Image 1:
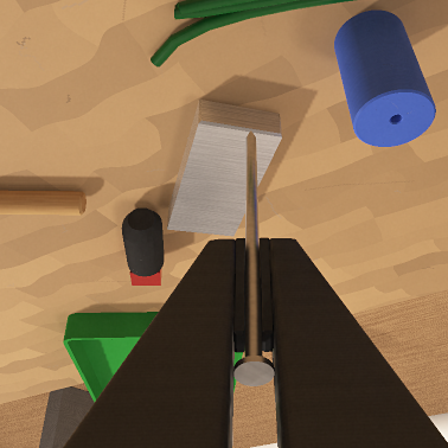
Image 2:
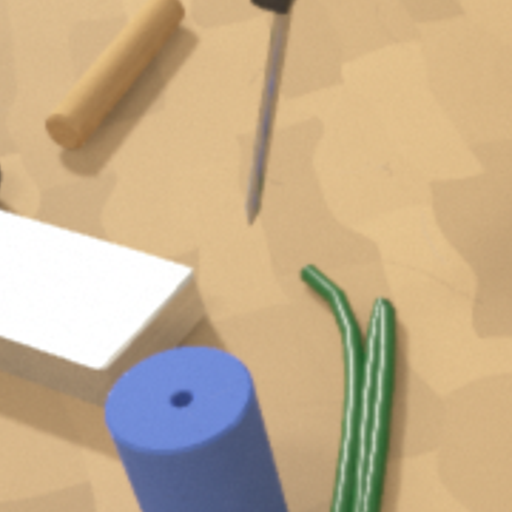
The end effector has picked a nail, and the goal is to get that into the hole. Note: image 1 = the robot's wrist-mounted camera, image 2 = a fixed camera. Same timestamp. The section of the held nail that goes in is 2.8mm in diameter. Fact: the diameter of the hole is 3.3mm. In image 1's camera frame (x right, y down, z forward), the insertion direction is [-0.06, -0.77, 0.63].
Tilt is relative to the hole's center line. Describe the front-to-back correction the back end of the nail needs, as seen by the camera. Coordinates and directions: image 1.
Leaning away from the camera
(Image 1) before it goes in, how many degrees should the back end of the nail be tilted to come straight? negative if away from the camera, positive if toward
-18°
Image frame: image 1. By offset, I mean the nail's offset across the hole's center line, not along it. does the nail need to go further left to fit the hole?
no
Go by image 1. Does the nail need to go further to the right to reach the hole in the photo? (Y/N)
Y
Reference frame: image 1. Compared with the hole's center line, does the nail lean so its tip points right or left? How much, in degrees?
Left, 2 deg
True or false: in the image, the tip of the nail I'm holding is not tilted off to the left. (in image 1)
False
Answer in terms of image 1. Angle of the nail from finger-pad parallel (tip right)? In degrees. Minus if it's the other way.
0
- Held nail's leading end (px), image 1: (250,131)
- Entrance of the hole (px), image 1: (396,119)
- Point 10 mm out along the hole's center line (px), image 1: (405,146)
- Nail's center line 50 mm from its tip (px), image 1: (252,256)
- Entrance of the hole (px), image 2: (182,398)
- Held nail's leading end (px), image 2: (250,225)
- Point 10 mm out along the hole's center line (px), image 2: (166,351)
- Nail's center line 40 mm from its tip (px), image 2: (280,27)
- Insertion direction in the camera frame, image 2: [0.09, 0.70, 0.71]
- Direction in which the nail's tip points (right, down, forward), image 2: [-0.22, 0.67, 0.71]
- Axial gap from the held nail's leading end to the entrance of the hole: 1.1 mm
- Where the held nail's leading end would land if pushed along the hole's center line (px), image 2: (251,230)
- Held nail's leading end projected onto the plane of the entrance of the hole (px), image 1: (250,128)
